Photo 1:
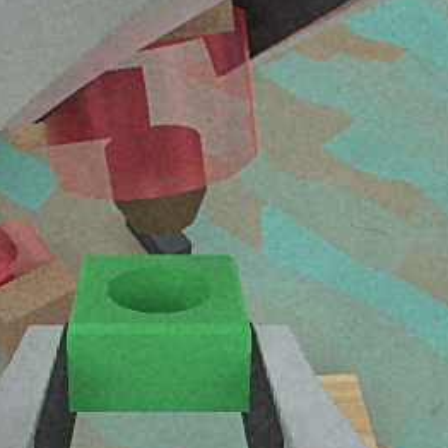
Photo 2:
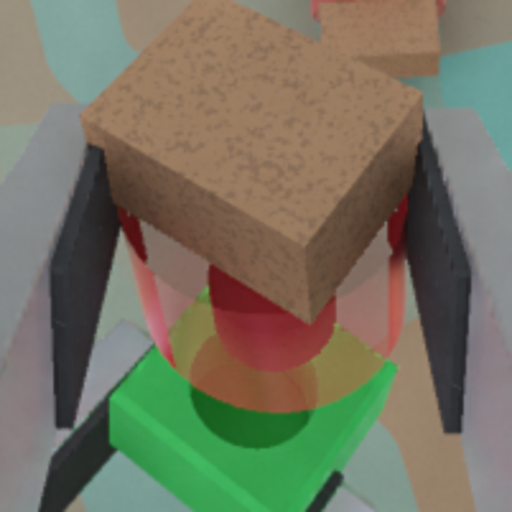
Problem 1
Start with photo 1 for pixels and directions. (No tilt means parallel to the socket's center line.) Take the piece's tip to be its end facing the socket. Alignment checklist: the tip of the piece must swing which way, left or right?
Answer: left

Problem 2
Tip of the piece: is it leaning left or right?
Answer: Right.

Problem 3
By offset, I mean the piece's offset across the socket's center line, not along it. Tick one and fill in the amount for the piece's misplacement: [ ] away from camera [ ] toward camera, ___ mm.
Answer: Away from camera, 2.5 mm

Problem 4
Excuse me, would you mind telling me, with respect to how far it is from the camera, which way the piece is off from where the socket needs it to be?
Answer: Too far from the camera

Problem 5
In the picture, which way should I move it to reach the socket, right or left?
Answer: left

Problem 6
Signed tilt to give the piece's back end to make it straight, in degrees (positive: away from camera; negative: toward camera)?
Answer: +5°
